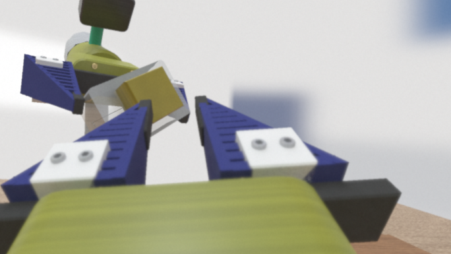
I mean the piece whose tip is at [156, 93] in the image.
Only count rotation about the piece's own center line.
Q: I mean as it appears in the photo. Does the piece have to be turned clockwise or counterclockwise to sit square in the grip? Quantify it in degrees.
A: 30.9° clockwise
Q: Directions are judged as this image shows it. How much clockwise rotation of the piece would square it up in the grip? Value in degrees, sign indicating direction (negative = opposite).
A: 30.9
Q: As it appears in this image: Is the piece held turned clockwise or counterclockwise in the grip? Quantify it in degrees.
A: 30.9° counterclockwise
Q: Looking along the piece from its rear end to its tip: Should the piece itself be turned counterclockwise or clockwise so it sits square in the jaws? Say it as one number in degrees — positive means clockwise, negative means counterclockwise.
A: -30.9
